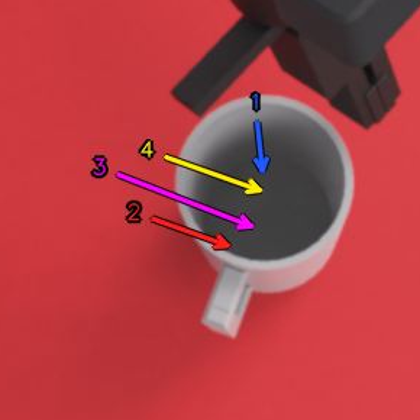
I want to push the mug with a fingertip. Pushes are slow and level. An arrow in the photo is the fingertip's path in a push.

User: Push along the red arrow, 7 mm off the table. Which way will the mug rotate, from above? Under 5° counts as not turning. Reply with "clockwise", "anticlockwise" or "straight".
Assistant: anticlockwise
